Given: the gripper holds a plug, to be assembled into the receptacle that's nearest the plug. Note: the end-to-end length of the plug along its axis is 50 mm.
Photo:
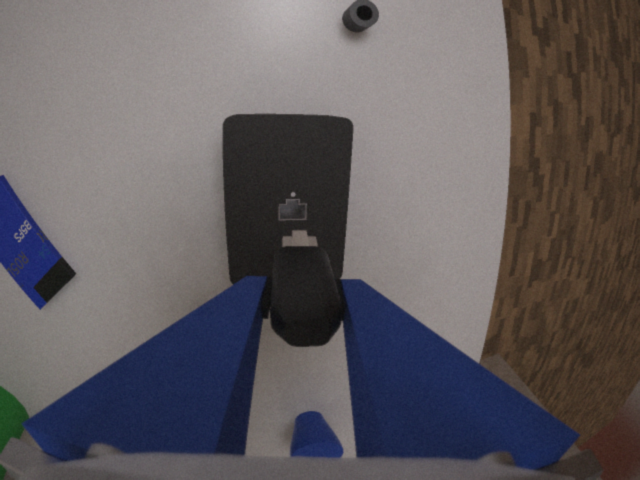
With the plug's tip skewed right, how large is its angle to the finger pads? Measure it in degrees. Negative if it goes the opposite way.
-4
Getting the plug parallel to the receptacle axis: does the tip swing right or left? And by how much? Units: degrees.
5° left
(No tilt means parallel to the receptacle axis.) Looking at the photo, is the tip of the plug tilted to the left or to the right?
To the right.
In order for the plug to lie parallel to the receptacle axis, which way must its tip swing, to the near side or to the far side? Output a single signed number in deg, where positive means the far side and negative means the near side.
-2
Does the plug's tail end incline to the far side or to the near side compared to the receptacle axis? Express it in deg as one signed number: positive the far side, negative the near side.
-2
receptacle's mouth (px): [292, 211]
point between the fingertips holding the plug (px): [303, 283]
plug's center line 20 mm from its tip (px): [301, 271]
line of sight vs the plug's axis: 24°
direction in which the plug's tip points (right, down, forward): [-0.10, -0.38, 0.92]
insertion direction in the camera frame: [-0.19, -0.39, 0.90]
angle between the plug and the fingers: 4°
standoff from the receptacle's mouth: 37.6 mm
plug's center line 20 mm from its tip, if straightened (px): [307, 271]
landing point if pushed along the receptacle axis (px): [288, 212]
